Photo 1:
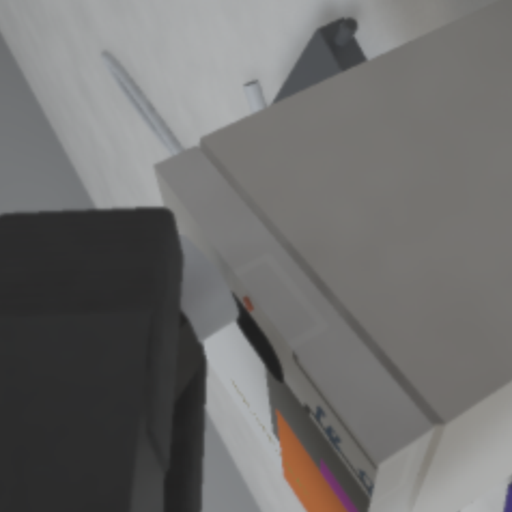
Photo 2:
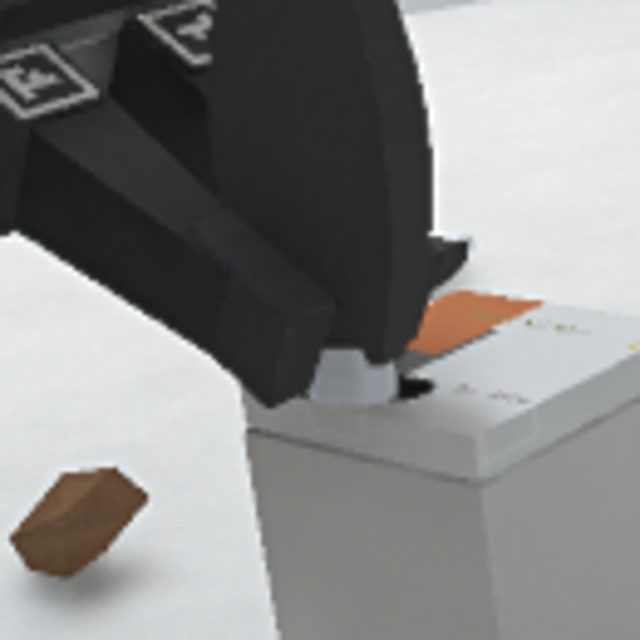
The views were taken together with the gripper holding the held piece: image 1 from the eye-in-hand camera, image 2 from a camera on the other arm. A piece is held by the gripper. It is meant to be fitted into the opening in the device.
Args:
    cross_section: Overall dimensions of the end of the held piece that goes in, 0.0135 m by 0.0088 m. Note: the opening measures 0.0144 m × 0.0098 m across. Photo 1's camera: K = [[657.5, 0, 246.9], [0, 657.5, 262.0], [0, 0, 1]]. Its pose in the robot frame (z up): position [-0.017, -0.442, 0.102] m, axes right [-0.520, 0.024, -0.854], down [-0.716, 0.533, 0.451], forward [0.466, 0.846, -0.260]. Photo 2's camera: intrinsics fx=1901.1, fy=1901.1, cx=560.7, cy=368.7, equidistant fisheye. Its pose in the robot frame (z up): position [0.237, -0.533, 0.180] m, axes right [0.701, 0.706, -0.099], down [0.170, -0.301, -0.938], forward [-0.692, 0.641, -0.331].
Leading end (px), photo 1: [208, 274]
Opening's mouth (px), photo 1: [254, 335]
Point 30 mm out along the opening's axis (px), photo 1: [39, 456]
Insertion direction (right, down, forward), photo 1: [0.85, -0.45, 0.26]
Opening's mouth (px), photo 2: [393, 387]
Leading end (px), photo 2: [354, 396]
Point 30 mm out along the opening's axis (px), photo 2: [368, 199]
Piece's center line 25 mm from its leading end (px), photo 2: [331, 233]
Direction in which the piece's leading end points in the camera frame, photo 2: [0.10, 0.96, 0.27]
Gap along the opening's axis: 3.1 mm
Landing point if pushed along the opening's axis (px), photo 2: [357, 416]
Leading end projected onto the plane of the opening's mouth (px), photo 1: [231, 262]
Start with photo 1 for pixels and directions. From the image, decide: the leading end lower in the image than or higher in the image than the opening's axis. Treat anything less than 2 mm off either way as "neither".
Higher
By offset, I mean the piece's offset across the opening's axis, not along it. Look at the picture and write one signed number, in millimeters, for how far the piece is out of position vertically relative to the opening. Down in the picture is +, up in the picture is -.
-9.4 mm
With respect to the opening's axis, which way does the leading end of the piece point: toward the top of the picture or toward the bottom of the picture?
Up
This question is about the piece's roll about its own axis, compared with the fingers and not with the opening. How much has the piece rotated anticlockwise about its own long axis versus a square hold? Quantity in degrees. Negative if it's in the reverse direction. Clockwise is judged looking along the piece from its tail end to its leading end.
12
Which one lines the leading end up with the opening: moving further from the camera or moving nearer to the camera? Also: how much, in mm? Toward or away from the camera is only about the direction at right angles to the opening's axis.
8.0 mm further
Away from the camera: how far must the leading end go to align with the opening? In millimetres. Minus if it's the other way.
8.0
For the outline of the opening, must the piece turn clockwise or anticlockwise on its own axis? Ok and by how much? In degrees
12° clockwise
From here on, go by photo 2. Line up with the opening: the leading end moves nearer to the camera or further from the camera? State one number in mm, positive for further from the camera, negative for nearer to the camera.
10.7
